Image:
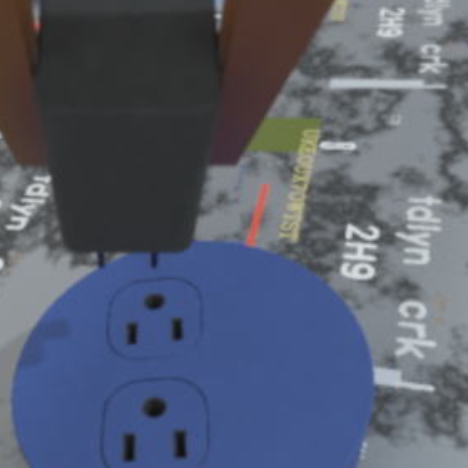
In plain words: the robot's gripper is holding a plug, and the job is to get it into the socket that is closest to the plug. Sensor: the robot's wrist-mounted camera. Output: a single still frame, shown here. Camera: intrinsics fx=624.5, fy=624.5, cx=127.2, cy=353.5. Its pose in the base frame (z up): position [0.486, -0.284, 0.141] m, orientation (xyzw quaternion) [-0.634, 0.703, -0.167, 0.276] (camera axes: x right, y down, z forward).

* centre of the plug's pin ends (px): (127, 239)
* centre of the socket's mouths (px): (154, 317)
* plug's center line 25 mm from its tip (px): (127, 176)
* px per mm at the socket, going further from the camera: 2.7
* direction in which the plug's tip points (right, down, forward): [0.00, 0.35, 0.94]
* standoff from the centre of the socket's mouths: 30.8 mm
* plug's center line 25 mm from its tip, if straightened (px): (107, 154)
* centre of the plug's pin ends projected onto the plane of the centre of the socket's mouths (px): (146, 317)
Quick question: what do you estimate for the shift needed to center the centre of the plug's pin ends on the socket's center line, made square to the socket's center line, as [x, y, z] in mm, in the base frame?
[-0.2, -2.1, 0.0]
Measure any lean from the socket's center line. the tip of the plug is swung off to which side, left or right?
left
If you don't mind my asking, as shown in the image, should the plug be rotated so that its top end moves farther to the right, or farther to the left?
Its top end should move 7° farther to the left.
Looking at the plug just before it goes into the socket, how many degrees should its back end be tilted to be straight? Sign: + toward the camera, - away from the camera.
-18°
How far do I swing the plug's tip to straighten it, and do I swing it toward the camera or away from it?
18°, toward the camera
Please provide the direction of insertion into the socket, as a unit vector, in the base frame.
[0.00, 0.00, -1.00]
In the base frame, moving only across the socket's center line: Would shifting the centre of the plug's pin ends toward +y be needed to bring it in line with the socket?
no
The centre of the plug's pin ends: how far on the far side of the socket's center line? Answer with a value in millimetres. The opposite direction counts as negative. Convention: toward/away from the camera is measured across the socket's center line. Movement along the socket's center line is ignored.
0.4
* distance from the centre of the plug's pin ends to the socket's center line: 2.2 mm
